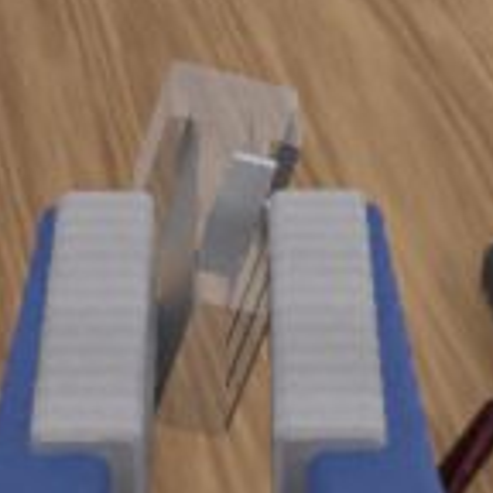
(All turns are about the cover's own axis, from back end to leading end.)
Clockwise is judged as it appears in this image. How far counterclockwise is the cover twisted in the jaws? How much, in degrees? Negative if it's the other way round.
-17
